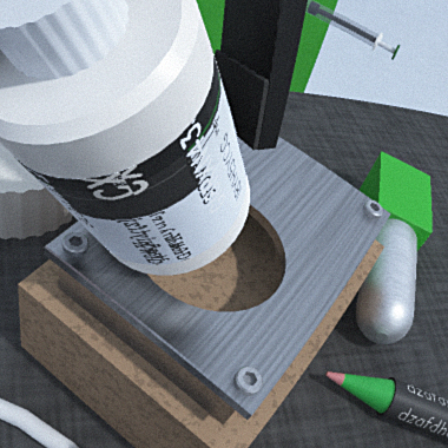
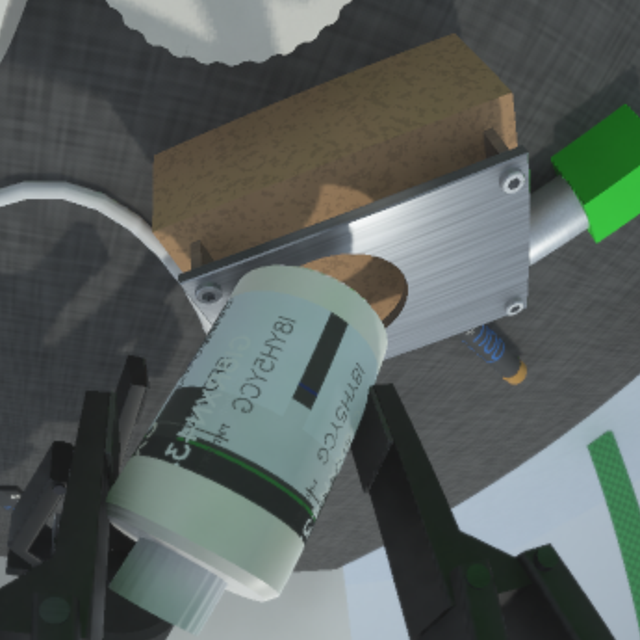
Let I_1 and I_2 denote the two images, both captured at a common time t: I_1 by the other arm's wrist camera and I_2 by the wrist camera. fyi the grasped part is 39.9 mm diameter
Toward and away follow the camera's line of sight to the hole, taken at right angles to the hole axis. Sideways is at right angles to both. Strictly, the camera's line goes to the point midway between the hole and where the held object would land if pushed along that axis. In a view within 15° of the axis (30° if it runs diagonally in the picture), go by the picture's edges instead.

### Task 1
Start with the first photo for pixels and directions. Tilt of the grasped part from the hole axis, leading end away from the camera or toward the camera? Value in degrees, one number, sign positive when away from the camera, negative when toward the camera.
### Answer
+26

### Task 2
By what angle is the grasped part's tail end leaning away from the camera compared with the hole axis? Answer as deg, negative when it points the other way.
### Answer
-26

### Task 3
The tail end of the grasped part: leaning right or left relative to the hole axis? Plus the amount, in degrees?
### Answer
left, 18 degrees

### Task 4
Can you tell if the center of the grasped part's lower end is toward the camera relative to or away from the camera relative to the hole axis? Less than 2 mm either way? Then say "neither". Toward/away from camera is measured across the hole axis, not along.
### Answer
neither
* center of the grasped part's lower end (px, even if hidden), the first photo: (171, 201)
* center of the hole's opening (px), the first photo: (211, 243)
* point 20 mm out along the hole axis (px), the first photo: (232, 189)
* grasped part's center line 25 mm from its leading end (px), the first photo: (142, 151)
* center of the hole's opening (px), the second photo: (334, 308)
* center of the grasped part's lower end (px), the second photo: (311, 317)
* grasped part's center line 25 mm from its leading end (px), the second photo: (270, 403)
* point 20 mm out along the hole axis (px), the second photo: (349, 371)
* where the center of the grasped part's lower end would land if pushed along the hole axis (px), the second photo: (305, 288)
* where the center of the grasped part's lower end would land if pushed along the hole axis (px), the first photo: (164, 226)
